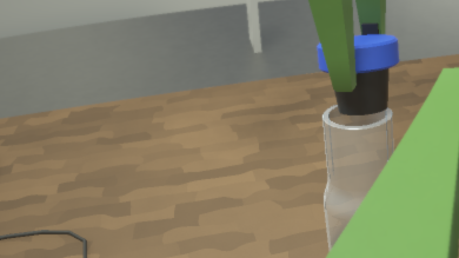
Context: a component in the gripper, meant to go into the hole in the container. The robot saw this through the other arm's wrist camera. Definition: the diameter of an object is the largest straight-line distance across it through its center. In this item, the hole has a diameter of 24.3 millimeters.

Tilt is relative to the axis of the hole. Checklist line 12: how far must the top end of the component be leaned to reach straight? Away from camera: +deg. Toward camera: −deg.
-9°
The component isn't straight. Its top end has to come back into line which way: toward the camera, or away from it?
toward
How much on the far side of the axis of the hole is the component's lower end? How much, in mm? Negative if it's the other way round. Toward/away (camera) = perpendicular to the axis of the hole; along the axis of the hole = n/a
0.3
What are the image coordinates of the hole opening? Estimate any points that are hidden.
[357, 113]
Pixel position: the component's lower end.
[363, 109]
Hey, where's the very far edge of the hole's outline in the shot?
[356, 102]
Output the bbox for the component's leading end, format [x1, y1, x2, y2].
[338, 103, 387, 115]
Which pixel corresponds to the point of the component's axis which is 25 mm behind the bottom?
[357, 48]
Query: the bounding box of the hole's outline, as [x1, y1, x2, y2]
[328, 102, 386, 126]
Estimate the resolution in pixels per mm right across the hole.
2.4
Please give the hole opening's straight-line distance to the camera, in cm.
25.3 cm
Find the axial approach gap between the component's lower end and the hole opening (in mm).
1.8 mm
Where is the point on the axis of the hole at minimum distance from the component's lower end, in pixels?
[357, 109]
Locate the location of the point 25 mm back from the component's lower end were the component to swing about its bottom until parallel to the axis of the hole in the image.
[360, 51]
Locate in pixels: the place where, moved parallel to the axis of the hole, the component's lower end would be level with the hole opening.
[363, 113]
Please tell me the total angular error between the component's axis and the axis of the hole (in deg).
10 degrees
